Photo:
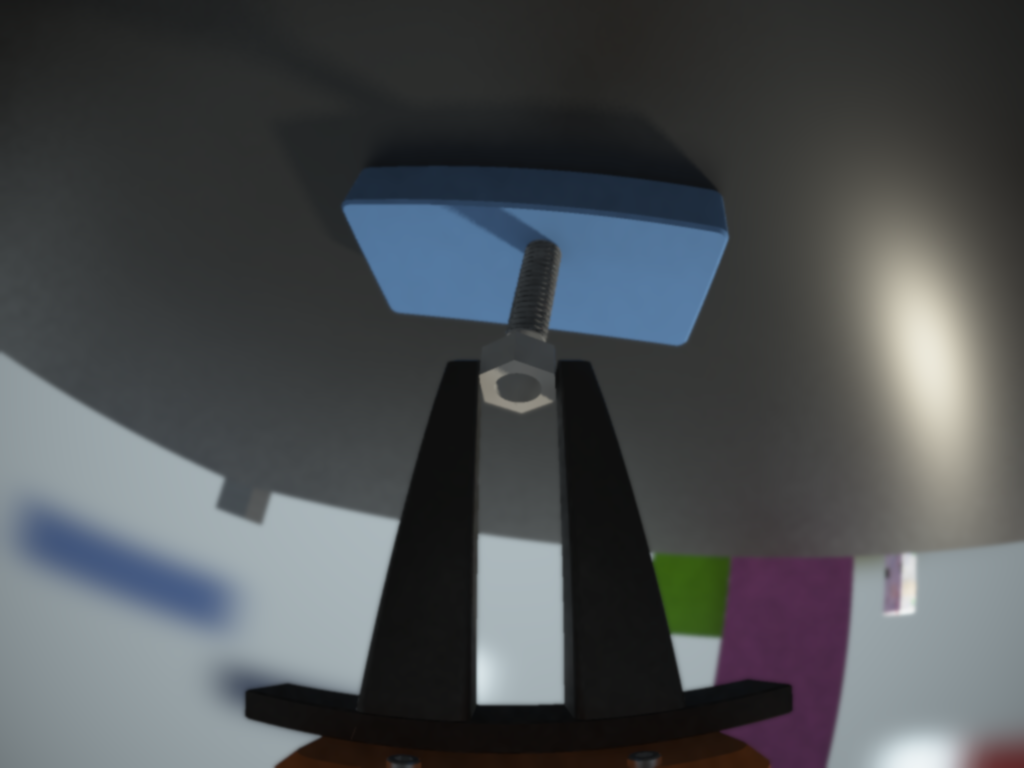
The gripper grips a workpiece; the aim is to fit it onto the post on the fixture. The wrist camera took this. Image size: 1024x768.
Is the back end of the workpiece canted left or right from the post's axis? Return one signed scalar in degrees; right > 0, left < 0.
6
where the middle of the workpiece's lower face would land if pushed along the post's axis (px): (524, 339)
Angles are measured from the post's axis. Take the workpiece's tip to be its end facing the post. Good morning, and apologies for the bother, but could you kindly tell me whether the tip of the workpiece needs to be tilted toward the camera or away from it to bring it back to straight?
Toward
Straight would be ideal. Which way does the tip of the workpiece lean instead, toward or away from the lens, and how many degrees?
Away from the lens, 14°
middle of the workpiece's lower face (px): (520, 359)
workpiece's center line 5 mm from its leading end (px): (518, 376)
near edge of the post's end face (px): (527, 329)
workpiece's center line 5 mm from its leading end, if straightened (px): (515, 378)
